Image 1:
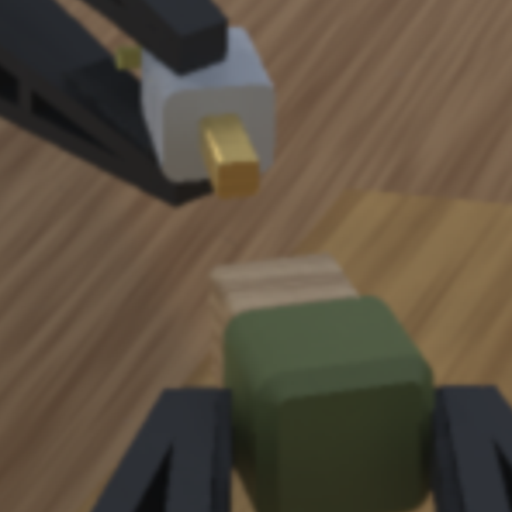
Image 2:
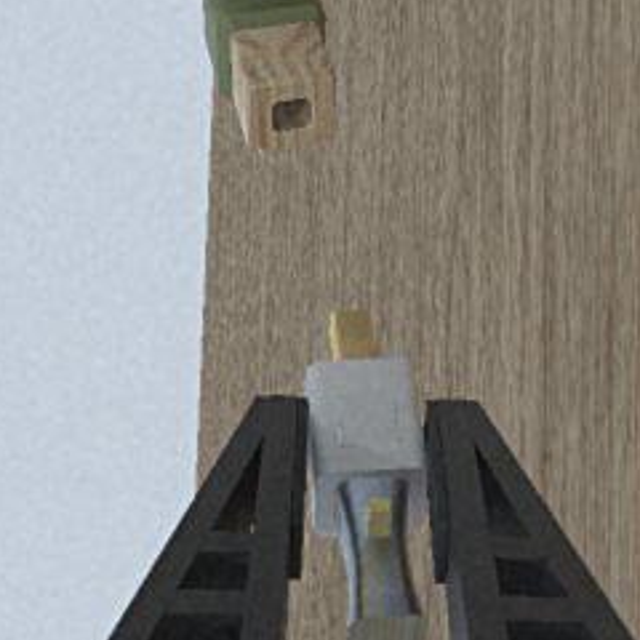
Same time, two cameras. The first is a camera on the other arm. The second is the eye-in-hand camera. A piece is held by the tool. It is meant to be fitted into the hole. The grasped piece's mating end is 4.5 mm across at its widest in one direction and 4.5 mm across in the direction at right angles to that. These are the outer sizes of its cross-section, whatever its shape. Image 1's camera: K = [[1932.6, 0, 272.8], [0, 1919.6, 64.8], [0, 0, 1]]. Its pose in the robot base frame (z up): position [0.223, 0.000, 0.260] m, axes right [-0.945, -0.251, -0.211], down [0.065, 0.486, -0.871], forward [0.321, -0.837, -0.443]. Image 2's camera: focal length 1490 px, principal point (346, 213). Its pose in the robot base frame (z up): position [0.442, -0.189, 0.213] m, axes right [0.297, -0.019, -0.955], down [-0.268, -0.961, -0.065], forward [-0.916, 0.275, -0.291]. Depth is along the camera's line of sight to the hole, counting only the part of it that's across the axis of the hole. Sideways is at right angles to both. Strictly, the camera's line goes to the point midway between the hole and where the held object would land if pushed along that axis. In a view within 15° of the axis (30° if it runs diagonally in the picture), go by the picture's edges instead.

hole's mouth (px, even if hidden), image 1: (271, 314)
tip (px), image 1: (238, 179)
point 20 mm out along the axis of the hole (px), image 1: (219, 223)
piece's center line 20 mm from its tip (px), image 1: (200, 86)
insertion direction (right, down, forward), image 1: [0.25, 0.32, -0.91]
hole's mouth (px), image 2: (292, 115)
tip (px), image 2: (350, 322)
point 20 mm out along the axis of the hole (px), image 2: (330, 232)
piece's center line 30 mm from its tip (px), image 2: (378, 567)
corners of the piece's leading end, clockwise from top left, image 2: (330, 310), (371, 308), (369, 334), (329, 336)
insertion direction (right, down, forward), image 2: [-0.24, -0.69, 0.68]
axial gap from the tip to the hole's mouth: 29.9 mm
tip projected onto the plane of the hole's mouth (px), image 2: (292, 141)
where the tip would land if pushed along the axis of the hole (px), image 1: (318, 308)

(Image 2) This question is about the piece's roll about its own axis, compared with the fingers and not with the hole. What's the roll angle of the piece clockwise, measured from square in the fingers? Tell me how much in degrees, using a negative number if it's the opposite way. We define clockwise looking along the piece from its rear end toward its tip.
0.5

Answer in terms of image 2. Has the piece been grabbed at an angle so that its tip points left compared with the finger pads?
yes

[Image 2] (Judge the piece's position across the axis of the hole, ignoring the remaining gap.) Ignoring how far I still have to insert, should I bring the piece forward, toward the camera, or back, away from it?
I should bring it forward.

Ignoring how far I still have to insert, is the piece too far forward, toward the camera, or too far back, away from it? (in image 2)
It's too far back.
